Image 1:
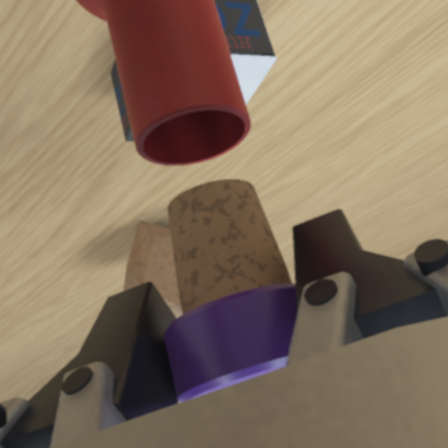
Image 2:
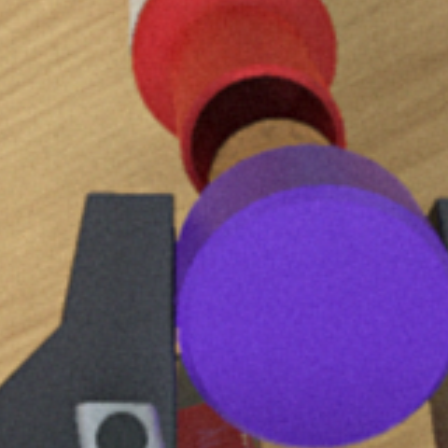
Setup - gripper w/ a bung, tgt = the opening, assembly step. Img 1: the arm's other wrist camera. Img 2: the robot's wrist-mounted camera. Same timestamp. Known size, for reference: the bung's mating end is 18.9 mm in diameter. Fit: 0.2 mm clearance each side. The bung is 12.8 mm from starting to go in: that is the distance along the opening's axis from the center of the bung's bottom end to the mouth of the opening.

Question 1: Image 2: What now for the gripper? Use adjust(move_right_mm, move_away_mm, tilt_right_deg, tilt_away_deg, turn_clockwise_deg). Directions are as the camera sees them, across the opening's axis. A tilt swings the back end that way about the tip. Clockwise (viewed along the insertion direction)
adjust(0.0, 0.1, 0, 0, 0)
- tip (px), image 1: (211, 199)
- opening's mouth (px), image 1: (195, 138)
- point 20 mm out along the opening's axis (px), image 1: (221, 236)
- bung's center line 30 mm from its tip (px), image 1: (255, 363)
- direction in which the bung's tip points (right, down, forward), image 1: [-0.29, -0.89, 0.35]
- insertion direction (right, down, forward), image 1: [-0.29, -0.89, 0.35]
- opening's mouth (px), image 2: (263, 145)
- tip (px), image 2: (276, 183)
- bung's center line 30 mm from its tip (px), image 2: (317, 310)
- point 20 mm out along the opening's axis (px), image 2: (284, 209)
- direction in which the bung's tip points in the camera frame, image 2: [-0.02, -0.18, 0.98]
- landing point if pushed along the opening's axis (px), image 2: (263, 145)
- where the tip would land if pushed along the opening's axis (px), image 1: (195, 138)
